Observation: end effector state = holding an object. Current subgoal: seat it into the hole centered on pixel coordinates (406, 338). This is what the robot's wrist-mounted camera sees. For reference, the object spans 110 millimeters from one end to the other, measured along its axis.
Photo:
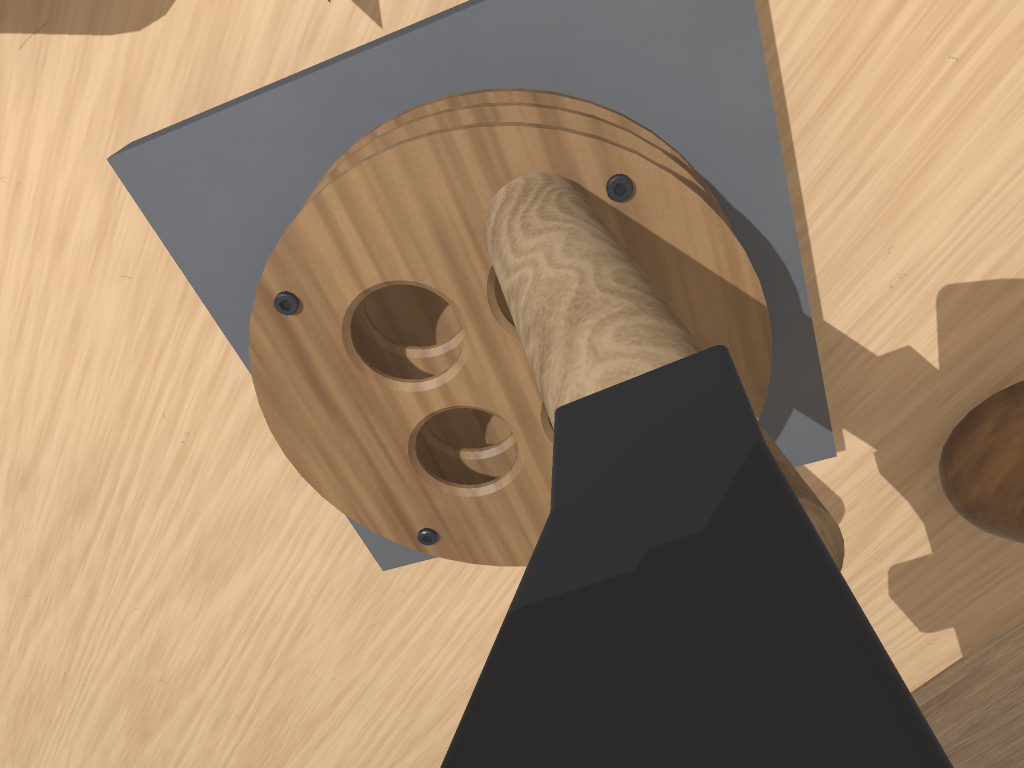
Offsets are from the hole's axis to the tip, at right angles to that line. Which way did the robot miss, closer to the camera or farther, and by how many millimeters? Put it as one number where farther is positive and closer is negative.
-36.8 mm

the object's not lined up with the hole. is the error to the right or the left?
to the right

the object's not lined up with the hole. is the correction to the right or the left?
to the left

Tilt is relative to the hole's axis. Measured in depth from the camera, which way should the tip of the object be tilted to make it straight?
Toward the camera

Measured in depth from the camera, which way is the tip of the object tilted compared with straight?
Away from the camera

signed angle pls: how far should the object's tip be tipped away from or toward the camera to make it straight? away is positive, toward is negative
-3.6°

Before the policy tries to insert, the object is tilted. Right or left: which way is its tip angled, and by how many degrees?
Left, 10.5 degrees

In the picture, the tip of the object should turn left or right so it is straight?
right
